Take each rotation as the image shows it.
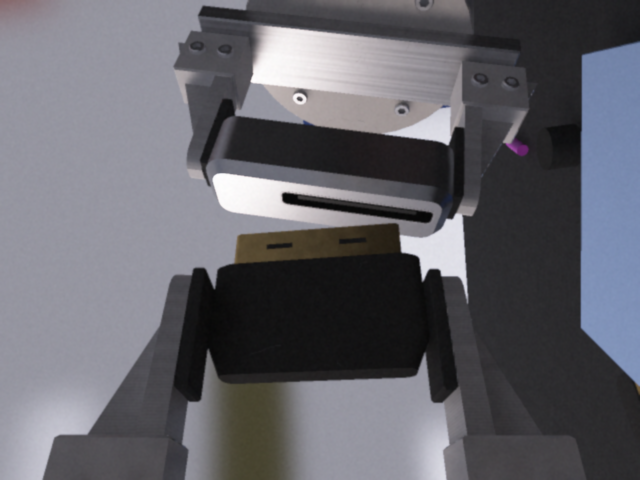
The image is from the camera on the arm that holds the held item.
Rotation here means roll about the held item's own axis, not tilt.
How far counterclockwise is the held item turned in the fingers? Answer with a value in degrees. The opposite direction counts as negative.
8
